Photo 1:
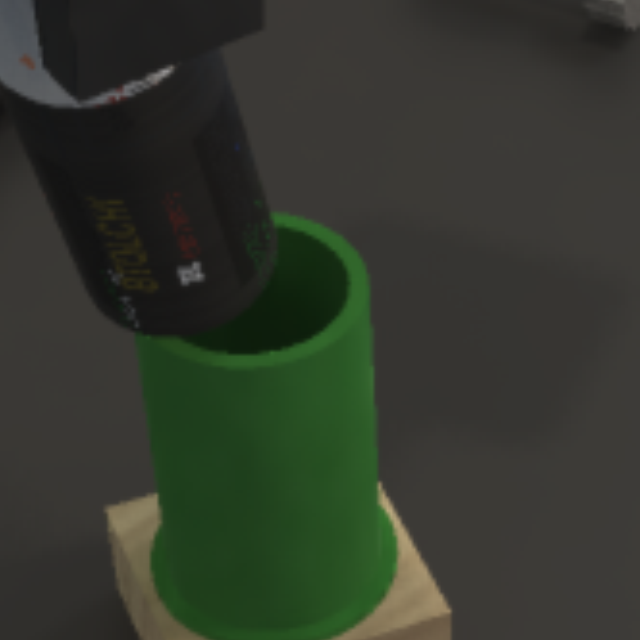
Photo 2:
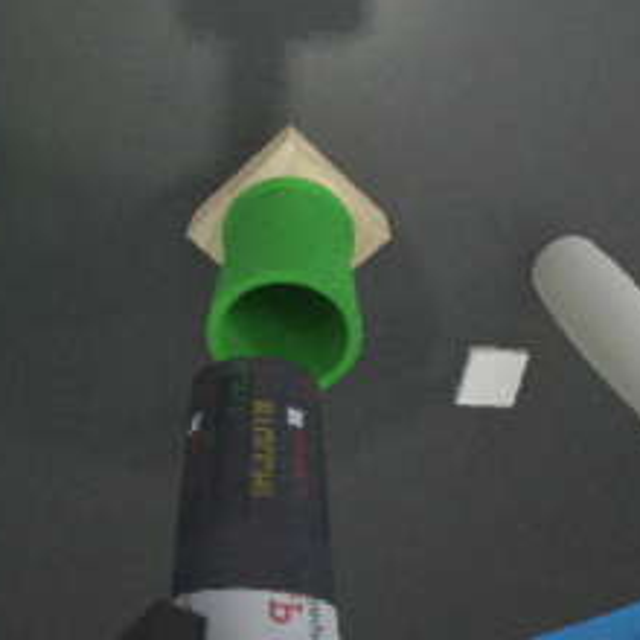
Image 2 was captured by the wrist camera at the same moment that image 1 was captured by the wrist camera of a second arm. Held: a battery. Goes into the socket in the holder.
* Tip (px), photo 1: (179, 255)
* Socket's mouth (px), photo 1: (249, 287)
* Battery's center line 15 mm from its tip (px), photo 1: (149, 172)
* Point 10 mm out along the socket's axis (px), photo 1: (242, 216)
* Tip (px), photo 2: (256, 392)
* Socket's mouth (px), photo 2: (284, 337)
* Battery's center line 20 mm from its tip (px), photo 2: (254, 495)
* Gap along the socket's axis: 8.1 mm
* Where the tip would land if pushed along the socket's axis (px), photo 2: (259, 366)
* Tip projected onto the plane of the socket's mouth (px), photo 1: (186, 312)
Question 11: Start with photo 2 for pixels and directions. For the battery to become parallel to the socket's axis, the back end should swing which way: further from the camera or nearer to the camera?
Nearer
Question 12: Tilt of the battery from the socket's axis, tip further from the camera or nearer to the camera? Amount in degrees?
17.0° nearer
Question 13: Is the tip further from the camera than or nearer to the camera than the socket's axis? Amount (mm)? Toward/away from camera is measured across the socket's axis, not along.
6.7 mm further
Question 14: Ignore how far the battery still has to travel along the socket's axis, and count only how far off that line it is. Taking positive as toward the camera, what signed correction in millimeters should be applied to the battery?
+6.7 mm
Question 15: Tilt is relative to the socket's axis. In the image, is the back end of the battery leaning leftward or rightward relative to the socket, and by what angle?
Rightward, 2.4°
